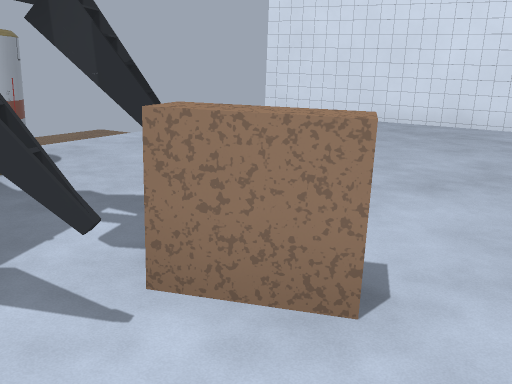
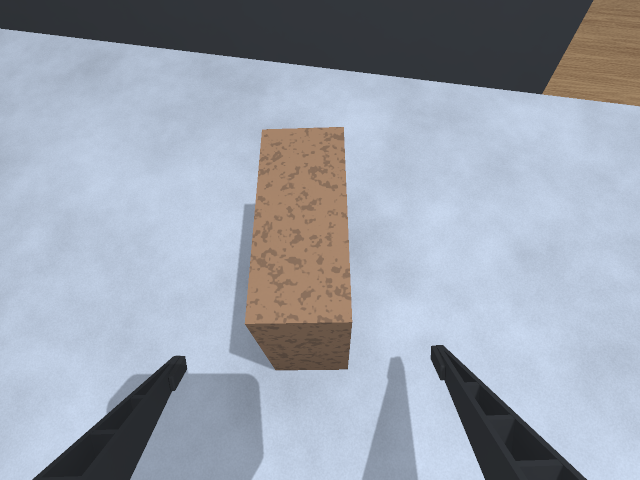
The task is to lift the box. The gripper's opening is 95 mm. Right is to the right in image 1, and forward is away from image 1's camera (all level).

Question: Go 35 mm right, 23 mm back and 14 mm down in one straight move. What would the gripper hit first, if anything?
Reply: Nothing
